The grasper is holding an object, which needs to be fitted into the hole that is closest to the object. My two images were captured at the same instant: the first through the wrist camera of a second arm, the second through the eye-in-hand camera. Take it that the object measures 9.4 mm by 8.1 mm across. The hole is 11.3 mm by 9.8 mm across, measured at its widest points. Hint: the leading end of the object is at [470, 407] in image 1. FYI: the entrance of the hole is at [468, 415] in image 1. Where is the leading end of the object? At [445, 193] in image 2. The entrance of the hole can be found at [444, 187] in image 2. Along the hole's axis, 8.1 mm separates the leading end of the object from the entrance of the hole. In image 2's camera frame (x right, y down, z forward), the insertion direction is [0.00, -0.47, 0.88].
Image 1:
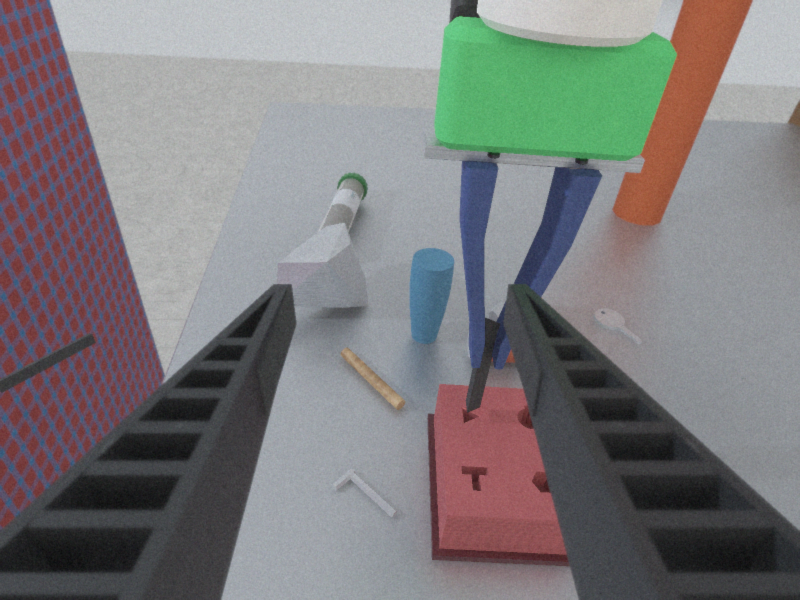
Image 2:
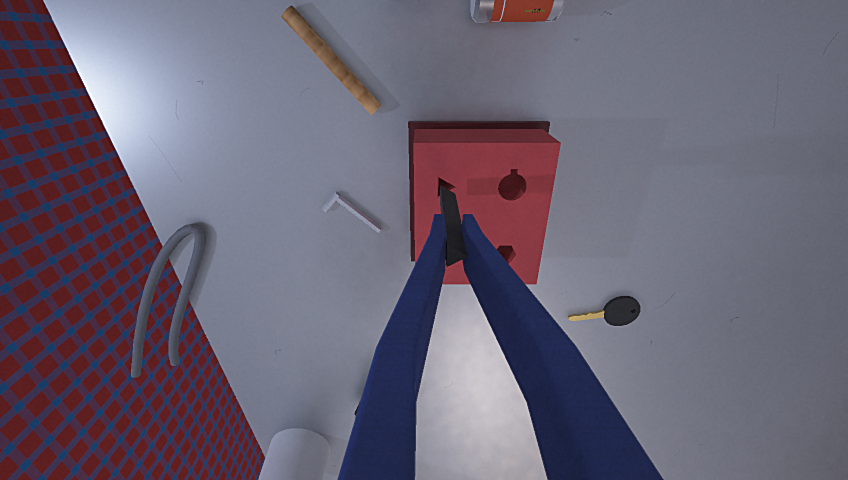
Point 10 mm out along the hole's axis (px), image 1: [471, 404]
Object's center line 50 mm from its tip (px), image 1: [485, 344]
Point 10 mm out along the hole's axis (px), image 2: [445, 194]
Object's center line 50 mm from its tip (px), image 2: [451, 237]
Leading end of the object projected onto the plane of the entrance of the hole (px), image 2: [444, 188]
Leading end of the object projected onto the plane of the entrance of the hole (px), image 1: [468, 415]
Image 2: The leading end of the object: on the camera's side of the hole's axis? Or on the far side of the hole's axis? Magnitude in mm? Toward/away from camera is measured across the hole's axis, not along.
Far side, 1 mm
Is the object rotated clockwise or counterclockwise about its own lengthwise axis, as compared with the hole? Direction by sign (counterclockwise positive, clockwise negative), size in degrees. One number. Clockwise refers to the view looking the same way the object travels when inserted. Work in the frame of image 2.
0
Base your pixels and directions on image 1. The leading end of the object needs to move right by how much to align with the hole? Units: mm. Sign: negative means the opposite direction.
0
